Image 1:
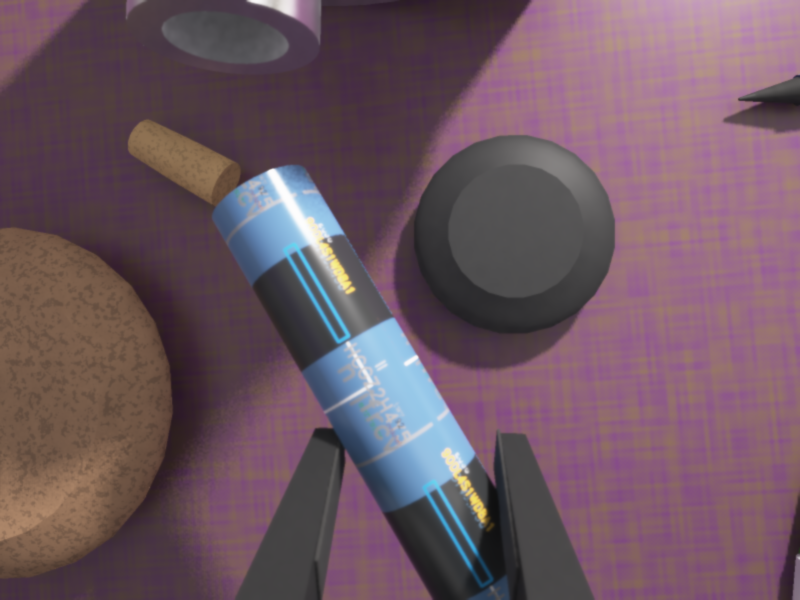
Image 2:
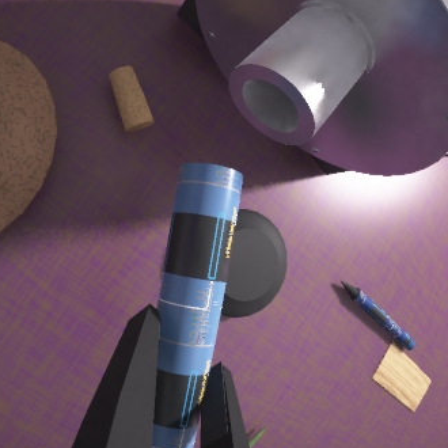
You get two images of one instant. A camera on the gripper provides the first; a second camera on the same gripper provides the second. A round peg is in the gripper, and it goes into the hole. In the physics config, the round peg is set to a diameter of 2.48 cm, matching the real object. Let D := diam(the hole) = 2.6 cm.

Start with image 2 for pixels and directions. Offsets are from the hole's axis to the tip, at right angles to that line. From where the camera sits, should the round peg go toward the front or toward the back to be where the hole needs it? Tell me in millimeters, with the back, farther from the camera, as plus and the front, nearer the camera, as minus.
-15.6 mm
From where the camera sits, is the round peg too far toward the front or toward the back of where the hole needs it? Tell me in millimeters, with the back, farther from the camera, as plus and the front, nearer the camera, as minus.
+15.6 mm
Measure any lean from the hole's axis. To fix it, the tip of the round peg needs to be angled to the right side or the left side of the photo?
It needs to be angled to the right side.
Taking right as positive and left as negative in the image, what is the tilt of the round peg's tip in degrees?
-32°
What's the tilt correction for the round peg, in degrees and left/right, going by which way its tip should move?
32° right
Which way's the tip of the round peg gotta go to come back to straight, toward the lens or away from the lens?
Away
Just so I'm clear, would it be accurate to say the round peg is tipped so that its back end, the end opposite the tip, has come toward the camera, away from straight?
No
